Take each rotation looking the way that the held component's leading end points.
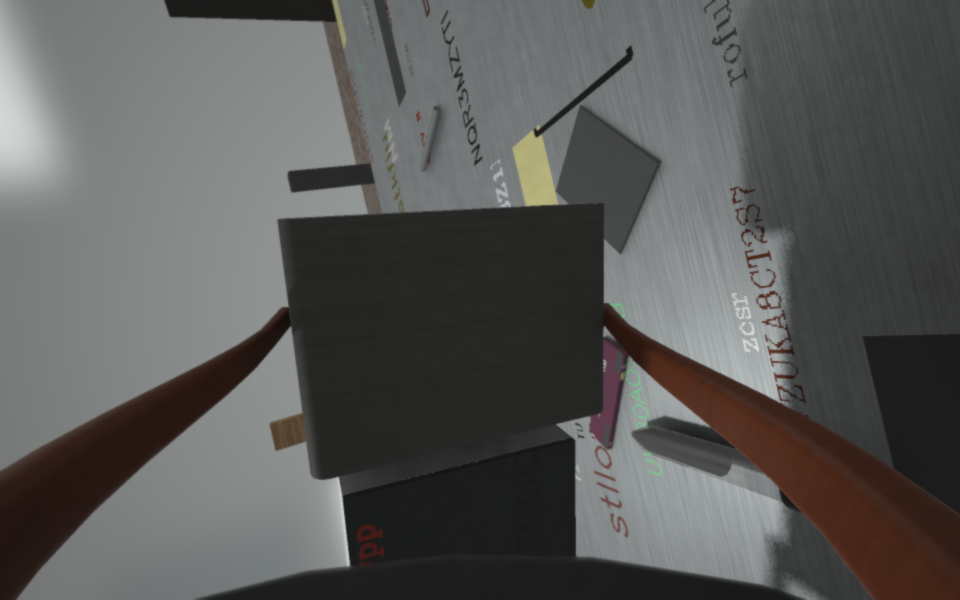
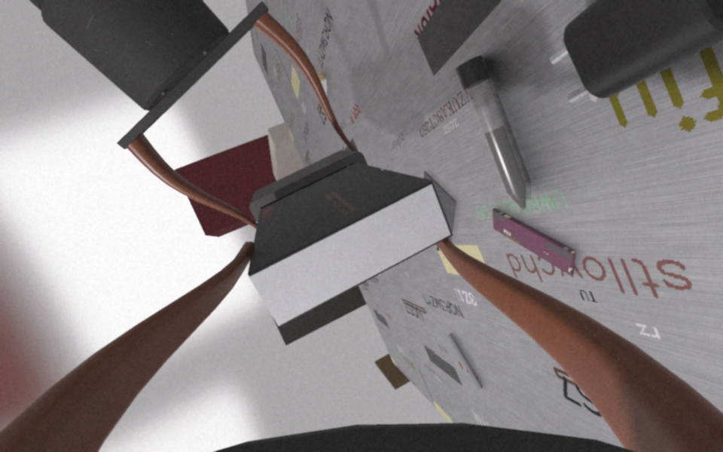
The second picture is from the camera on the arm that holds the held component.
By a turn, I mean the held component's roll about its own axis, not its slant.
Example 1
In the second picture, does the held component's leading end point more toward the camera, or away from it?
Away
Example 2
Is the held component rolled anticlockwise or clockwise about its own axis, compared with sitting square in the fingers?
Anticlockwise
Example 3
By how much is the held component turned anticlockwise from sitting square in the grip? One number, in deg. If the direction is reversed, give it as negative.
22
